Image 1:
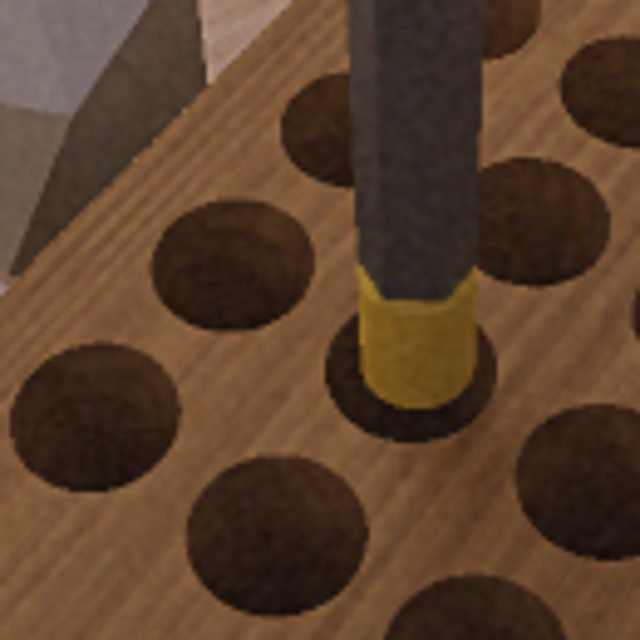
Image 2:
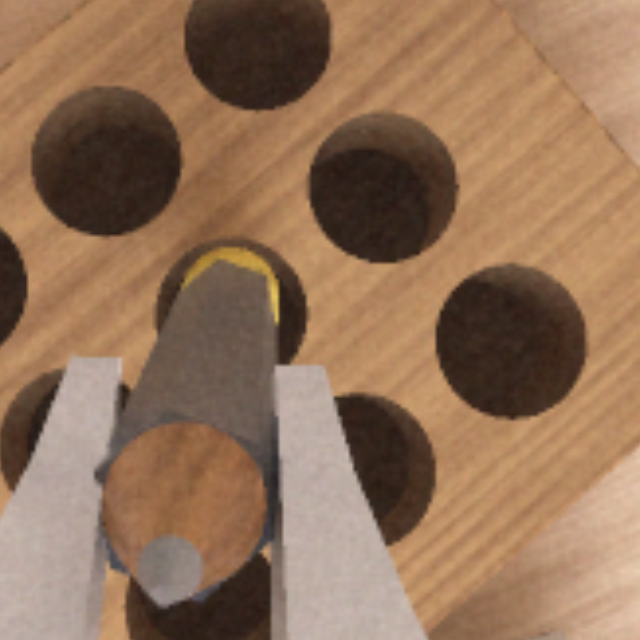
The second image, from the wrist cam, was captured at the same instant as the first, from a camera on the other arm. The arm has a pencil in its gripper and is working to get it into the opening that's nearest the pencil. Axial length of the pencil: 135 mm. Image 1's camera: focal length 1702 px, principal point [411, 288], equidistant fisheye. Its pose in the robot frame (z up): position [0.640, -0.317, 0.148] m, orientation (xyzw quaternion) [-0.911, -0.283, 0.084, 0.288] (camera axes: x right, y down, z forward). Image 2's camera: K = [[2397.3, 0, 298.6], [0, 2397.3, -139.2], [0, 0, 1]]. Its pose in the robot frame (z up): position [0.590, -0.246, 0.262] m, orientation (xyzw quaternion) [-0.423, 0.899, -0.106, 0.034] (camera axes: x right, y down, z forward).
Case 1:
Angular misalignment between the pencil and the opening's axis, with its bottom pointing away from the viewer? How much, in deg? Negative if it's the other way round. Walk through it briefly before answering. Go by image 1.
If it were straight, the pencil would be seen about 32° from end-on
It's seen about 40° from end-on
Its rear end leans 40 - 32 = 8° away from the viewer, so its bottom points toward the viewer
Final answer: -8
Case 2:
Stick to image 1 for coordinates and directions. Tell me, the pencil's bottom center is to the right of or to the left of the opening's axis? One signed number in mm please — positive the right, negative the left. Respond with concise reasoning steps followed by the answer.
Bottom at [417, 372], opening at [411, 368]
Gap along the axis ≈ 1.9 mm
Pushed straight in, it lands at [417, 384]
Its miss has a component of 6.7 px to the right
Scale that way ≈ 11.64 px/mm
Offset = 6.7 / 11.64 = 0.6 mm
Final answer: 0.6
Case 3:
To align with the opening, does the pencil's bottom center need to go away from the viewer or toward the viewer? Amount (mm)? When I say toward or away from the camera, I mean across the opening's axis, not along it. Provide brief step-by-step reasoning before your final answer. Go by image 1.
Bottom at [417, 372], opening at [411, 368]
Gap along the axis ≈ 1.9 mm
Pushed straight in, it lands at [417, 384]
Its miss has a component of 15.8 px toward the viewer
Scale that way ≈ 9.87 px/mm
Offset = 15.8 / 9.87 = 1.6 mm
Final answer: 1.6 mm away
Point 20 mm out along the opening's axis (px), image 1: [413, 228]
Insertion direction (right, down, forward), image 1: [-0.01, 0.57, 0.82]
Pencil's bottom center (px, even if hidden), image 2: [230, 296]
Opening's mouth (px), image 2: [231, 314]
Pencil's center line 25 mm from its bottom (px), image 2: [224, 322]
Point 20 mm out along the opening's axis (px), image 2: [231, 306]
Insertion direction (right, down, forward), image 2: [-0.03, 0.22, 0.98]
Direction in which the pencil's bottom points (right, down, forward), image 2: [-0.01, 0.09, 1.00]
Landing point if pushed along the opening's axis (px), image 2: [230, 296]
